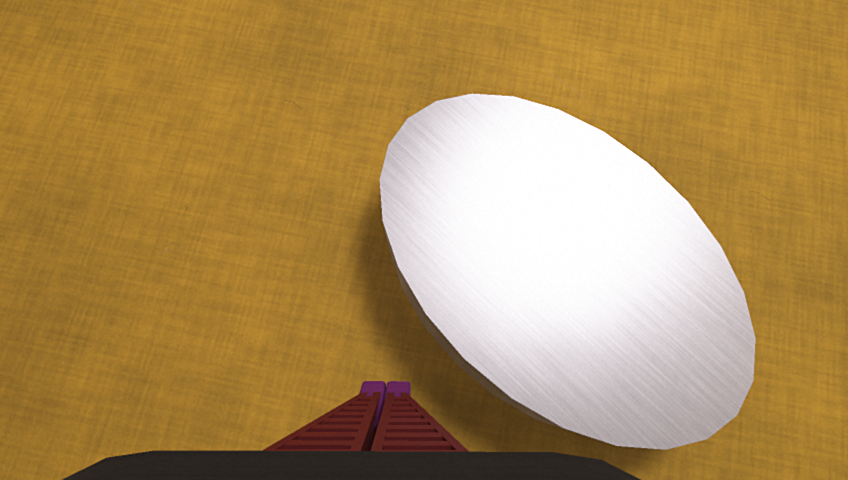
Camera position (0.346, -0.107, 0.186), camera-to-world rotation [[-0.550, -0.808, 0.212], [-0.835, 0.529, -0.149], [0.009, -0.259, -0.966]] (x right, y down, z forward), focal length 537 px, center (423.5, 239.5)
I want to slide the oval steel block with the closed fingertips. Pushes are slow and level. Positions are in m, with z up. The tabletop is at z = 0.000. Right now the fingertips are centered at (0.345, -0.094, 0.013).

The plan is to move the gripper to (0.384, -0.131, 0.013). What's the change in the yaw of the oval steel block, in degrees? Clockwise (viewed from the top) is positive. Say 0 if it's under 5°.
23

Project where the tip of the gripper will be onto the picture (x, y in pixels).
(416, 244)
